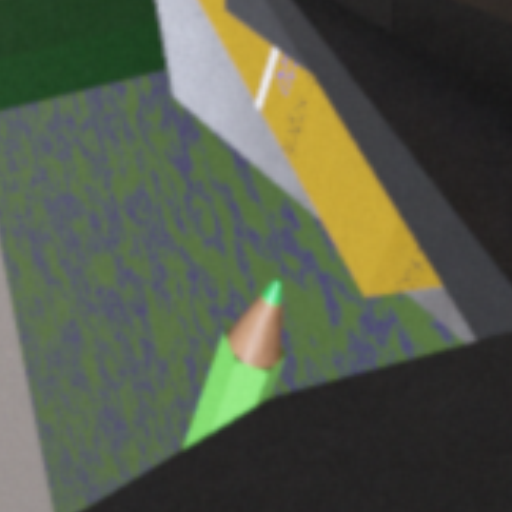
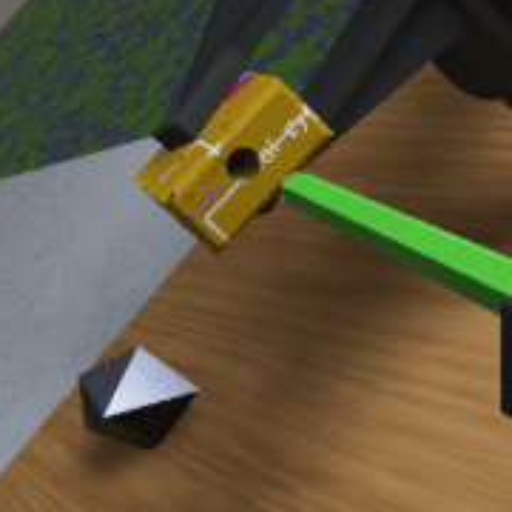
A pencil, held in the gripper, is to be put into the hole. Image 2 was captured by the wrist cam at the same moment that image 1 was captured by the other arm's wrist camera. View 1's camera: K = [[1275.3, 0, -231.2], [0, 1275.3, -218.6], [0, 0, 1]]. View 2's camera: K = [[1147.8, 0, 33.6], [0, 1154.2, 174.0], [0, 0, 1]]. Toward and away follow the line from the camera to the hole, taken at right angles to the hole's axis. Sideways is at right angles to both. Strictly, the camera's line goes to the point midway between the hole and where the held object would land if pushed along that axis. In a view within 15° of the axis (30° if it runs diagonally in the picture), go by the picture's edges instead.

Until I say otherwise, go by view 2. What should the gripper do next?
It's lined up and straight, so guide it straight in.
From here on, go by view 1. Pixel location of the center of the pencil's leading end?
x=278, y=280
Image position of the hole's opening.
x=335, y=127
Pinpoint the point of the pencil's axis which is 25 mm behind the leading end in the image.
x=233, y=399
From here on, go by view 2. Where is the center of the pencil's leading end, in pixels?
x=278, y=180
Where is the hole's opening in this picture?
x=243, y=164
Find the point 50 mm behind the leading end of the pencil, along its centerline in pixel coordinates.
x=374, y=225
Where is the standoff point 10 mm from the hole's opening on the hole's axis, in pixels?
x=256, y=170
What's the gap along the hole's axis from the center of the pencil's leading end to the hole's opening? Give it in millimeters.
25.8 mm
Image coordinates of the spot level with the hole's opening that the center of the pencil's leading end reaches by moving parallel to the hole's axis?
x=243, y=163
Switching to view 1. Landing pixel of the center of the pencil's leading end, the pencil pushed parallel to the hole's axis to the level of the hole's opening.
x=335, y=128
